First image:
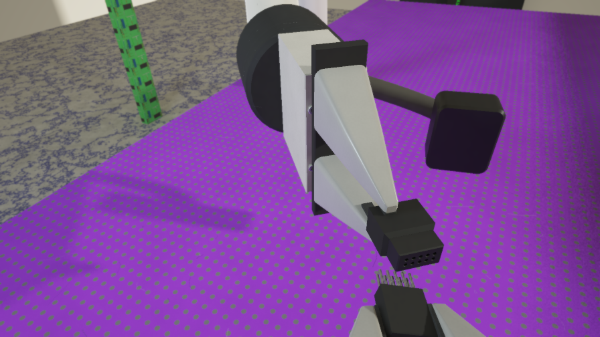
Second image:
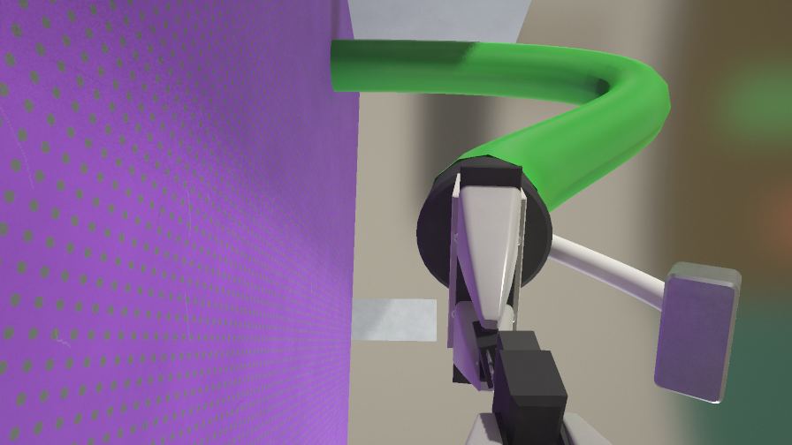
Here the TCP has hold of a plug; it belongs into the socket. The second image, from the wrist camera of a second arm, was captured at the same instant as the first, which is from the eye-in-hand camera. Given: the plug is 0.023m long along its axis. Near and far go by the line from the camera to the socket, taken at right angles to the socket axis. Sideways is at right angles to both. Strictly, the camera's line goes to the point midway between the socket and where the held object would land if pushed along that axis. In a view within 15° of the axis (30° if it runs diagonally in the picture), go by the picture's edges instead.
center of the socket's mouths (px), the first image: (420, 259)
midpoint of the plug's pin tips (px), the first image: (393, 274)
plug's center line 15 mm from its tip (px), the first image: (404, 315)
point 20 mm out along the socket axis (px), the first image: (454, 311)
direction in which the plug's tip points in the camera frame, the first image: [-0.02, -0.58, 0.81]
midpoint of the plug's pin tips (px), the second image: (499, 379)
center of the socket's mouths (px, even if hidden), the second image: (512, 354)
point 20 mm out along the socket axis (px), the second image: (498, 307)
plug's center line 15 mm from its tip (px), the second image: (489, 351)
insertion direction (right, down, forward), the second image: [-0.01, 0.45, -0.89]
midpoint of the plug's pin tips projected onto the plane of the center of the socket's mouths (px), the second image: (500, 384)
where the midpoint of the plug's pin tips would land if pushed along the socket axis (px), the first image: (390, 269)
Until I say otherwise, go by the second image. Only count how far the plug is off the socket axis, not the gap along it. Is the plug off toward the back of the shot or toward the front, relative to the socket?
Toward the back
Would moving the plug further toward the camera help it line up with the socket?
Yes
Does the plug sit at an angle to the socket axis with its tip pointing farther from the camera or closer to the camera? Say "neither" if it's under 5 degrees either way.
closer
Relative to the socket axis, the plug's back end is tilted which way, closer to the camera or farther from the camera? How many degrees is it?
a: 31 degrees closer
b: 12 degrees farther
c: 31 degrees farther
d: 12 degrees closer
b
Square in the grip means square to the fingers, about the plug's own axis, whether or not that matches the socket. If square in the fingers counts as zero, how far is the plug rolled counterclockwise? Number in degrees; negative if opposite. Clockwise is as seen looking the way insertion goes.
-14
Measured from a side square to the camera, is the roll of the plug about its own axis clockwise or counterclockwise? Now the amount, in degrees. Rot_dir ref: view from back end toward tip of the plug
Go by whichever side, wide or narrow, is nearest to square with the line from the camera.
6 degrees counterclockwise
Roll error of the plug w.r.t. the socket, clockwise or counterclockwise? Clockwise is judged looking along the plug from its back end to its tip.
clockwise
